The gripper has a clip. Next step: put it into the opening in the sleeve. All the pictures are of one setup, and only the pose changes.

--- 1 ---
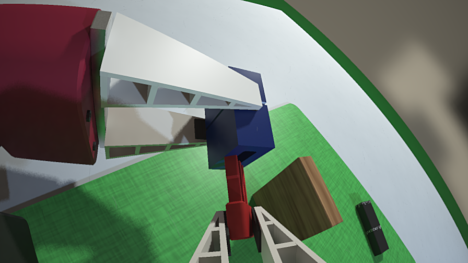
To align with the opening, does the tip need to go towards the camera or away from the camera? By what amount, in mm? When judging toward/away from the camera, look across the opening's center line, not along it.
Towards, 2.4 mm
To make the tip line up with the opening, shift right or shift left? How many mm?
Right, 2.7 mm
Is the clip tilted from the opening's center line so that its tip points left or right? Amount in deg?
0°
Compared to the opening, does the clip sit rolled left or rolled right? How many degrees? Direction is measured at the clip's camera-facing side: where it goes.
Left, 37°
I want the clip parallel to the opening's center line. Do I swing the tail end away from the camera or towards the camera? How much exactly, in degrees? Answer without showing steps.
0°
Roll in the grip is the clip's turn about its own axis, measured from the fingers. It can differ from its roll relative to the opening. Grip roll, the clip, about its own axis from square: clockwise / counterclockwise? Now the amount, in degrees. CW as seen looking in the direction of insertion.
Counterclockwise, 13°
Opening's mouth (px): (239,159)
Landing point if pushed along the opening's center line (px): (234,161)
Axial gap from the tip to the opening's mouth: 0.1 mm

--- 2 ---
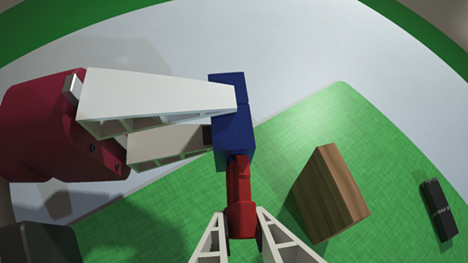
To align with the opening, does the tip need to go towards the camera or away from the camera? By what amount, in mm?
Away, 1.2 mm
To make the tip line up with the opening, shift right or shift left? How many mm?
Left, 1.6 mm
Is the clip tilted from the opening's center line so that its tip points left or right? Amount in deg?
Right, 4°
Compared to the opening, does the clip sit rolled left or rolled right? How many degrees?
Right, 15°
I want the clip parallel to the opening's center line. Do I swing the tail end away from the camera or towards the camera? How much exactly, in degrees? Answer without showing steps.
0°
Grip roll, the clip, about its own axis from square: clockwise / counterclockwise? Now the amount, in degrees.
Clockwise, 15°
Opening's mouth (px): (233,161)
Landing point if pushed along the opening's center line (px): (236,160)
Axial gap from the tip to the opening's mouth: 0.6 mm
